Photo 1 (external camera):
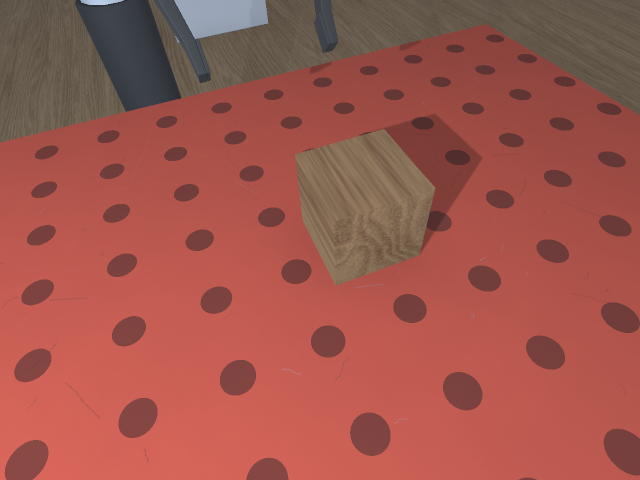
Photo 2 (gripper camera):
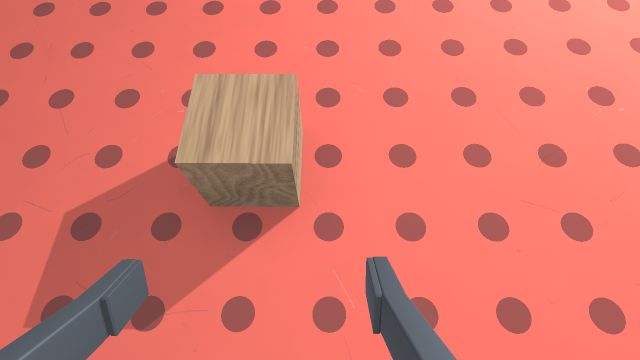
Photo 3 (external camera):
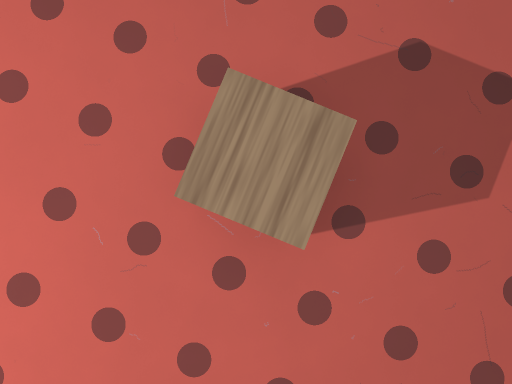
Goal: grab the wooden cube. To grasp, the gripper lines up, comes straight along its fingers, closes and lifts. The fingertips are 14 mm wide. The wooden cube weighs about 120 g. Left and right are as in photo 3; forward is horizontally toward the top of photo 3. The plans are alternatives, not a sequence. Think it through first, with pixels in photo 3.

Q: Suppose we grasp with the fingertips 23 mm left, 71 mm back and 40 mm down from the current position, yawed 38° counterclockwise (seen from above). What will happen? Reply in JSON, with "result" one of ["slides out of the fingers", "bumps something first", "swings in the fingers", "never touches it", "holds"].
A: Open fingertips: [163, 142] and [325, 94]
Their height above the table: 46 mm
Way in: clear.
The fingers overlap it by 23 mm from their tips.
They meet a corner or a slope.
That's too steep for friction to hold.
Answer: {"result": "slides out of the fingers"}

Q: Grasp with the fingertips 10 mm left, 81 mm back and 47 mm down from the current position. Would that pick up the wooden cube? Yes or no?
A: Open fingertips: [196, 113] and [348, 172]
Their height above the table: 39 mm
Way in: clear.
The fingers overlap it by 27 mm from their tips.
Width at the pads: 58 mm
Once gripped, the pads press on it head-on.
Weight: about 120 g
Center of mass: [264, 165]
The pads can hold that.
Answer: Yes
